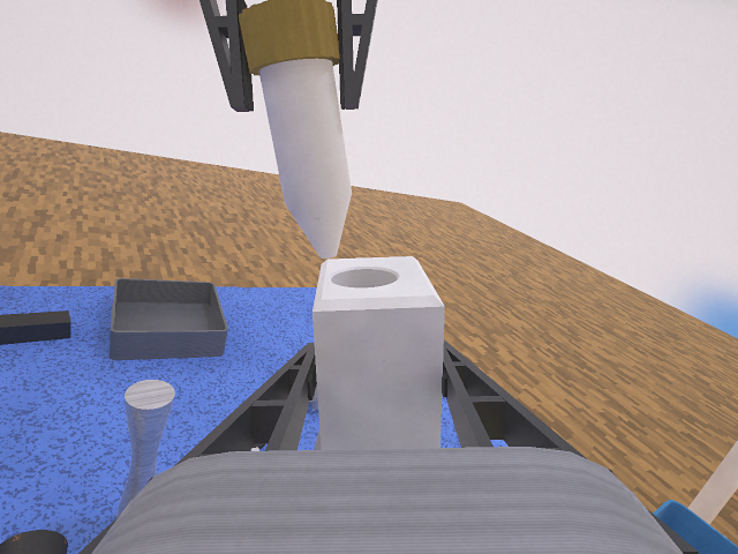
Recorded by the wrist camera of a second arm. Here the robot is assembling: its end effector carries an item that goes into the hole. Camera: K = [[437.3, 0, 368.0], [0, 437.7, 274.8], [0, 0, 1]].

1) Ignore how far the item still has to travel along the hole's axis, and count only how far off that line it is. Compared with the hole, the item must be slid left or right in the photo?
Right

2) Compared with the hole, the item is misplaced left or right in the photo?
Left

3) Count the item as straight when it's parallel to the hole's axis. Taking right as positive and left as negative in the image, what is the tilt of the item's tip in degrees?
7°

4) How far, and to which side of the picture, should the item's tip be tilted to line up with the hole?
7° to the left

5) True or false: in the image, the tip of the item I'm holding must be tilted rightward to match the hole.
False
